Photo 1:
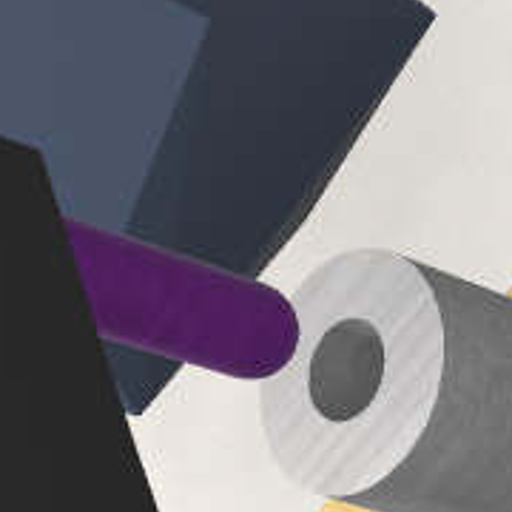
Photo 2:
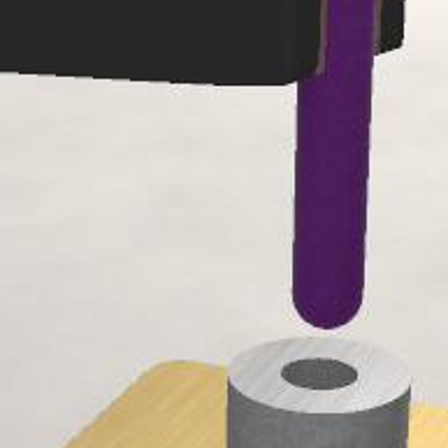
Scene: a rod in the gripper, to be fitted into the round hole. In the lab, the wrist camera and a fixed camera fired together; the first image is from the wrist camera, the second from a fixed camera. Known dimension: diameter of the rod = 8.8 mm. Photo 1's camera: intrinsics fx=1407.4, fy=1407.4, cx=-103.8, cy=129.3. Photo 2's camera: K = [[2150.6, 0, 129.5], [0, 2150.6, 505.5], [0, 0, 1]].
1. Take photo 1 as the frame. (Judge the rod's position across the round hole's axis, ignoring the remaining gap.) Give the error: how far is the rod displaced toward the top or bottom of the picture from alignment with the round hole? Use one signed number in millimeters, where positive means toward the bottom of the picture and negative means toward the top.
-0.6 mm
